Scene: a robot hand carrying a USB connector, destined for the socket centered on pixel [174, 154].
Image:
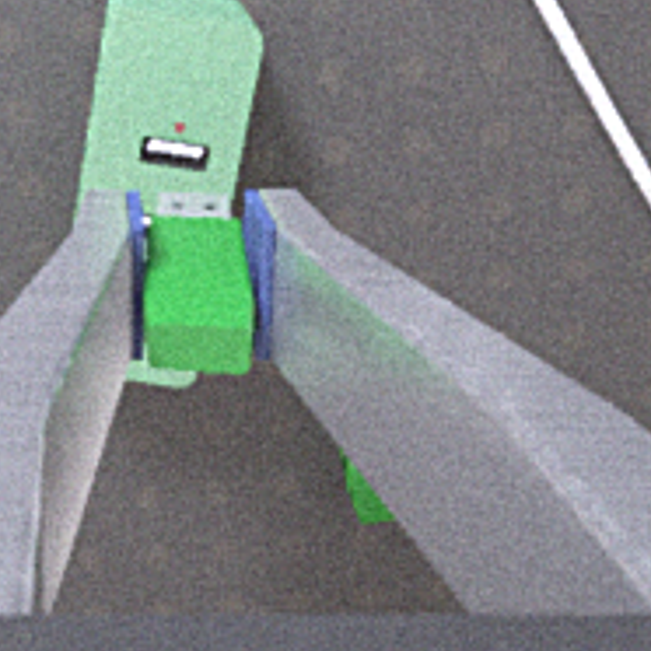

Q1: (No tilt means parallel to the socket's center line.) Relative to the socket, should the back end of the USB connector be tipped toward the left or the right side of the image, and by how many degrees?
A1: Toward the right side, 3 degrees

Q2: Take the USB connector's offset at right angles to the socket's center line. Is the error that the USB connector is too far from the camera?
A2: Yes

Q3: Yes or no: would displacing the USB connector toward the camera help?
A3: Yes

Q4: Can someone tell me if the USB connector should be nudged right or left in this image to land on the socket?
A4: It should be nudged left.

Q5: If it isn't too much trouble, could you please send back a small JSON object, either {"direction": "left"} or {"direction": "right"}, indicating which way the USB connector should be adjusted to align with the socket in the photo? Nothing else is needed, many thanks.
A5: {"direction": "left"}

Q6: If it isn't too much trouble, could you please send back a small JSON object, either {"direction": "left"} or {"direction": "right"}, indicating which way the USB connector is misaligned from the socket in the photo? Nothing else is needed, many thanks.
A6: {"direction": "right"}

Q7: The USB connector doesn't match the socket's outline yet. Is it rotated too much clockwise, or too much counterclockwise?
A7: It's rotated too much counterclockwise.

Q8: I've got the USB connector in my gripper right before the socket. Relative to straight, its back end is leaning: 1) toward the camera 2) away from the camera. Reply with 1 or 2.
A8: 2

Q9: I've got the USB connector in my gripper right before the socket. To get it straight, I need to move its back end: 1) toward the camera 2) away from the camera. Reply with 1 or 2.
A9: 1

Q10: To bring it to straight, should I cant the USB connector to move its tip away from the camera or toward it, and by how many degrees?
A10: Tip away from the camera, 2°
